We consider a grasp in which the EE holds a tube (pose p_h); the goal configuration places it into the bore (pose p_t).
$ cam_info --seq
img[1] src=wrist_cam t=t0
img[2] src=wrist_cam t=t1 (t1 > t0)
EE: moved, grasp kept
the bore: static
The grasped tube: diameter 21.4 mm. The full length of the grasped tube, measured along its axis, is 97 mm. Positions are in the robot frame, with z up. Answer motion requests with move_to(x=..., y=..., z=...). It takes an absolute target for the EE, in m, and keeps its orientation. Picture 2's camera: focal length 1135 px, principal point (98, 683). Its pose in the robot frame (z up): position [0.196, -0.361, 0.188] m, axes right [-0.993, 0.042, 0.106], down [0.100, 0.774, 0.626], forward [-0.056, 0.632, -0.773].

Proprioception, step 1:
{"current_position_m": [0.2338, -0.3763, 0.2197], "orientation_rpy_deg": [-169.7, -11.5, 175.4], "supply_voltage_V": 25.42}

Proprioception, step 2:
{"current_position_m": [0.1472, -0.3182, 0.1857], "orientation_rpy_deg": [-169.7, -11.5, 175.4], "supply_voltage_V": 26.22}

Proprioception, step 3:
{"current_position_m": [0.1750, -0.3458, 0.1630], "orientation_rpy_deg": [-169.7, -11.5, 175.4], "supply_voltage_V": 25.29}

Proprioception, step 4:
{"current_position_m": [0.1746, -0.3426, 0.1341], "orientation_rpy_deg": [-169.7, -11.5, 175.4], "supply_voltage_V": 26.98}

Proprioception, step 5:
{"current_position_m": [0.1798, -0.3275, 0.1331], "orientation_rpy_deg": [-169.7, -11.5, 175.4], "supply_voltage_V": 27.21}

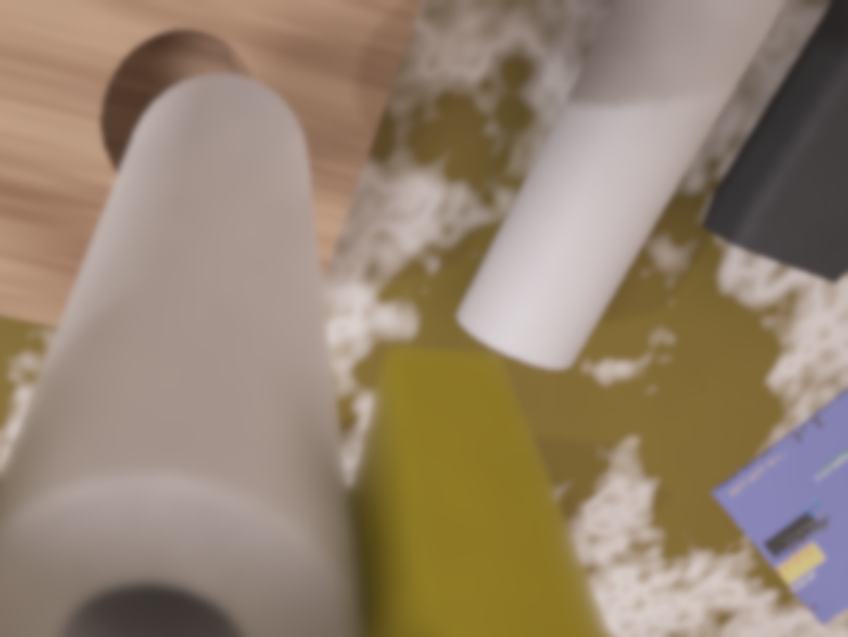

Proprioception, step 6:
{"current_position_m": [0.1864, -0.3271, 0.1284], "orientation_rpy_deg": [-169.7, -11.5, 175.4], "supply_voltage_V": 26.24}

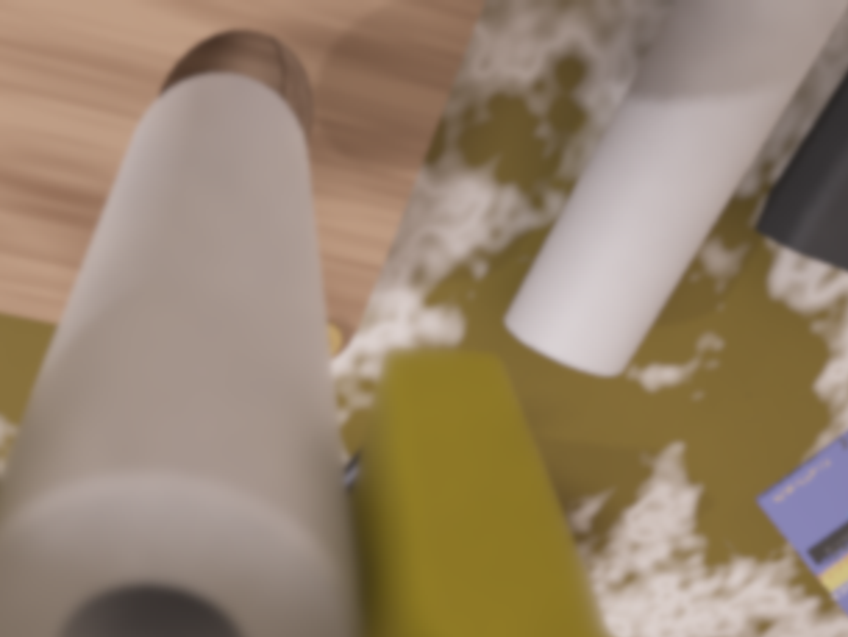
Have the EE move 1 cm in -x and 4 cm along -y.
move_to(x=0.1764, y=-0.3671, z=0.1284)
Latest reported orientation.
[-169.7, -11.5, 175.4]
